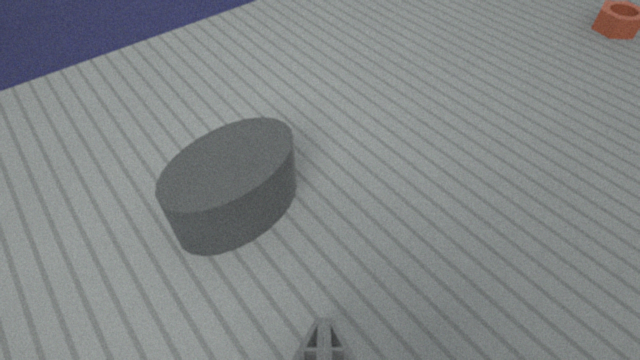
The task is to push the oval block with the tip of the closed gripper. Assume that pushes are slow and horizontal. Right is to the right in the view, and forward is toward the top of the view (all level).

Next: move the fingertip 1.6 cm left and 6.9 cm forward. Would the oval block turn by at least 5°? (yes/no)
yes

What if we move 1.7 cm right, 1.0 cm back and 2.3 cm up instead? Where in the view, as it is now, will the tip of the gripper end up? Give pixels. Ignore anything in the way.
(385, 334)
